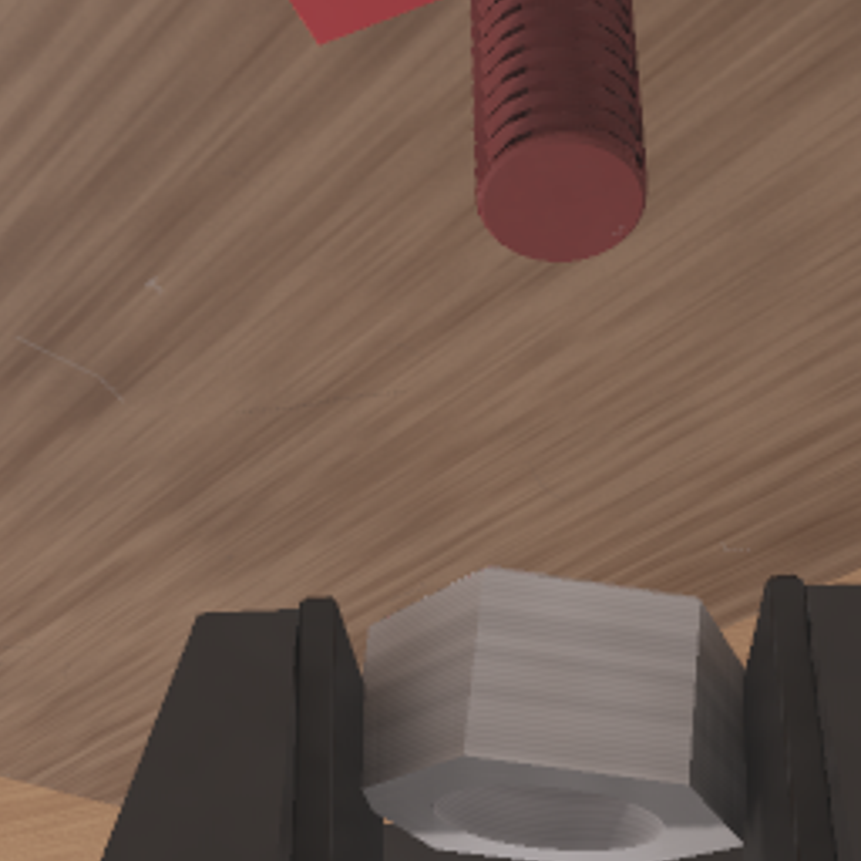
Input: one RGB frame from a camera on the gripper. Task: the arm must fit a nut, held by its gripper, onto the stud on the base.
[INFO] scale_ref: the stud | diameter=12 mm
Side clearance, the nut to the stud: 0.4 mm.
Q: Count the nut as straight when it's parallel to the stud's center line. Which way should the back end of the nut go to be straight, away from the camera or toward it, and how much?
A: Toward the camera, 4 degrees.

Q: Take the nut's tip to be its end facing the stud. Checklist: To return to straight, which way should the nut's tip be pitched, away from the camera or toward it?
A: The tip should be pitched 4° away from the camera.

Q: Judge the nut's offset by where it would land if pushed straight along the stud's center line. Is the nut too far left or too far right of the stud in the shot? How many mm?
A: Left, 1.3 mm

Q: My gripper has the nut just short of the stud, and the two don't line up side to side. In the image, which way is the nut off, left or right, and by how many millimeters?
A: Left, 1.3 mm

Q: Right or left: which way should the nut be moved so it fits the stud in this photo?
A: right

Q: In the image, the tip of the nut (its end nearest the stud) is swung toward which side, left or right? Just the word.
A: right

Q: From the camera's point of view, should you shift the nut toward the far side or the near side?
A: The far side

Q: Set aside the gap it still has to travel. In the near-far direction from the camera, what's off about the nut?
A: It's too near the camera.
